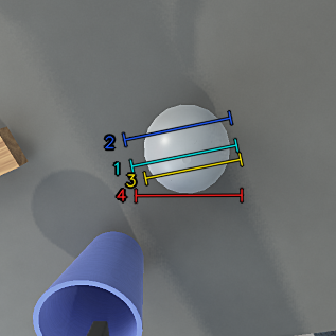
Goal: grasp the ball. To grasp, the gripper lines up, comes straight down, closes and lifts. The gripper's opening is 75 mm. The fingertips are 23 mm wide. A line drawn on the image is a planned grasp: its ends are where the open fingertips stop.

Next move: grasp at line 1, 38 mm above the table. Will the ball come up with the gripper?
Yes
